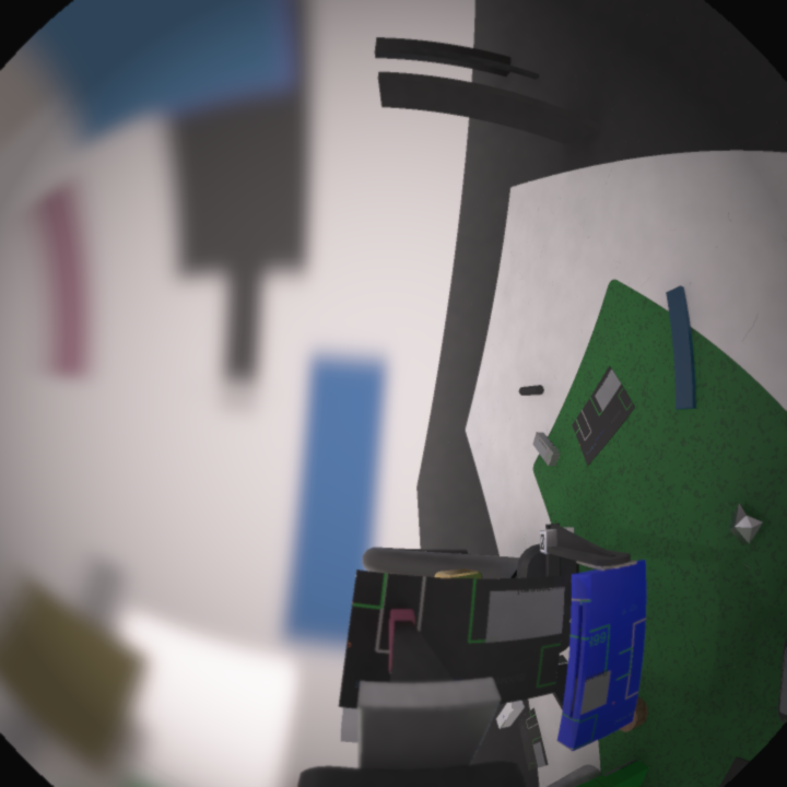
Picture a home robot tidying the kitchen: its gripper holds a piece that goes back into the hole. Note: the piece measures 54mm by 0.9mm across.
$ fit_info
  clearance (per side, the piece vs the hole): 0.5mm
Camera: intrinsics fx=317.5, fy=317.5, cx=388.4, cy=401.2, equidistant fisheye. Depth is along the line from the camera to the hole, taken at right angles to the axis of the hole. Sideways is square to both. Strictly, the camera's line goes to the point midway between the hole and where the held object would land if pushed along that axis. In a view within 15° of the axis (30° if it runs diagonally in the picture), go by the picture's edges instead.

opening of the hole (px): [577, 664]
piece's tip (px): [561, 635]
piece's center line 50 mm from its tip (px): [448, 647]
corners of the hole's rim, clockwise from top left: [579, 606], [582, 607], [571, 716], [569, 715]
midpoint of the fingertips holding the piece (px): [398, 655]
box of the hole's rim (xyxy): [569, 606, 582, 716]
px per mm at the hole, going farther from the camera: 1.4
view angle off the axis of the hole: 52.9 degrees
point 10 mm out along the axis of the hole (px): [558, 670]
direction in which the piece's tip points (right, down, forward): [0.98, 0.17, 0.07]
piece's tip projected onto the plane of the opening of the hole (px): [574, 632]
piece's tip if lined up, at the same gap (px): [563, 669]
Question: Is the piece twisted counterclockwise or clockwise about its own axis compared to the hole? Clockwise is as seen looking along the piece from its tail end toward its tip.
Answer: counterclockwise
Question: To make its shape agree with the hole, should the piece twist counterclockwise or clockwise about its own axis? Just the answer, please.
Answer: clockwise
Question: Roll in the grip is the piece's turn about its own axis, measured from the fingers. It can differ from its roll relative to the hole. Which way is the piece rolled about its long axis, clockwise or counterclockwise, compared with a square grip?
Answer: counterclockwise
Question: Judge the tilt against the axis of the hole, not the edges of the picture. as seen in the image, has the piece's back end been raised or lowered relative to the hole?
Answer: it's been raised.
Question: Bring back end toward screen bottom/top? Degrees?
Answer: Toward screen bottom, 3.5°
